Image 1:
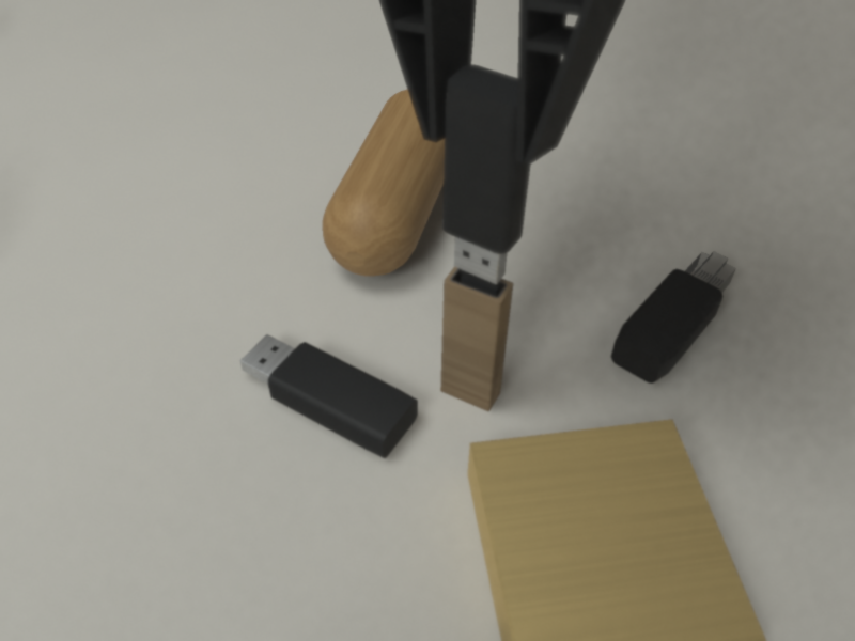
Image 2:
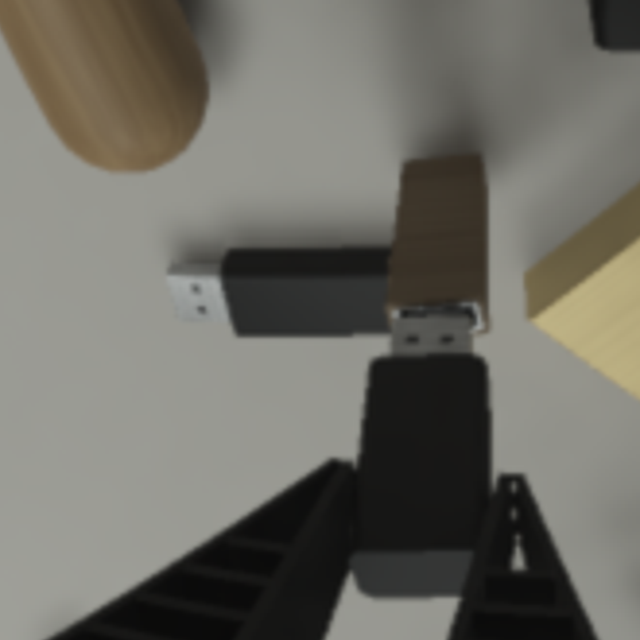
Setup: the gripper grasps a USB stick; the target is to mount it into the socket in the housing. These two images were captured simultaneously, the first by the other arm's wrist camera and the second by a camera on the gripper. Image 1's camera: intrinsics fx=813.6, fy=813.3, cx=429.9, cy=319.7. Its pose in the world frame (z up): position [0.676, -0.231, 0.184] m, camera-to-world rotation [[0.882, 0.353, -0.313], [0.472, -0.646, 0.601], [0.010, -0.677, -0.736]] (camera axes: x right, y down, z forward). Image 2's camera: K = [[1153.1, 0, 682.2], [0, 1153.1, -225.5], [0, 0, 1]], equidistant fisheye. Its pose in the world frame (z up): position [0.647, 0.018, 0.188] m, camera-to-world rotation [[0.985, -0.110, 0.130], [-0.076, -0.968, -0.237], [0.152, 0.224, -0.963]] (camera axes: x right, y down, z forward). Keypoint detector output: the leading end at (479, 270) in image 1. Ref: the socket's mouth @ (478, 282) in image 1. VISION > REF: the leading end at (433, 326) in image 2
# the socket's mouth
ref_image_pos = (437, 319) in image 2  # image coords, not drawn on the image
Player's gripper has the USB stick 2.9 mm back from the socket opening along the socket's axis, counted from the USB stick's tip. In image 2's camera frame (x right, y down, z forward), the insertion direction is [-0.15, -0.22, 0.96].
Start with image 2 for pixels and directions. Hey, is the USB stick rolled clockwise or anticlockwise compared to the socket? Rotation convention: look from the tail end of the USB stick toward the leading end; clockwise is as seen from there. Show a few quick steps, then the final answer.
Across its leading end, its midline runs from (394, 327) to (471, 325)
Matched to the socket, that would run from (395, 329) to (471, 323)
So it's rolled about 4° clockwise
So: Clockwise
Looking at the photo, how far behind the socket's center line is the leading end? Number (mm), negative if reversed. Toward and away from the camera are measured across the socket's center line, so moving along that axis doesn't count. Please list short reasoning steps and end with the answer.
Image 2: leading end at (433, 326), socket at (437, 319)
Image 1: leading end at (479, 270), socket at (478, 282)
Let g be the gap along the axis, d the offset away from image 2's camera, and s the offset to the right in image 2
s ≈ -0.7 mm
In image 2 it looks 1.2 mm out along the axis: 0.64 g + 0.77 d = 1.2
In image 1 it looks 2.9 mm out along the axis: 0.71 g - 0.57 d - 0.4 s = 2.9
Solving: g = 3.0 mm, d = -0.9 mm
So: -0.9
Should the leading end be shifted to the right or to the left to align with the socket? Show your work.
Leading end at (433, 326), socket at (437, 319)
Gap along the axis ≈ 2.9 mm
Pushed straight in, it lands at (433, 315)
Its miss has a component of 4.6 px to the left
Scale that way ≈ 6.37 px/mm
Offset = 4.6 / 6.37 = 0.7 mm
So: Right
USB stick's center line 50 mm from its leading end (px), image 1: (492, 85)
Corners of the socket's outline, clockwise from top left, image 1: (460, 267), (506, 284), (497, 297), (451, 280)
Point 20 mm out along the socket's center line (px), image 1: (483, 219)
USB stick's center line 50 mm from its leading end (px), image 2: (421, 574)
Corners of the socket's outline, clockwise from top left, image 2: (395, 311), (474, 304), (479, 327), (402, 334)
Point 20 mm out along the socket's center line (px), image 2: (435, 405)
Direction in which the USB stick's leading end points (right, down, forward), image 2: [-0.14, -0.21, 0.97]
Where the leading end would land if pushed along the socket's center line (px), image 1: (478, 279)
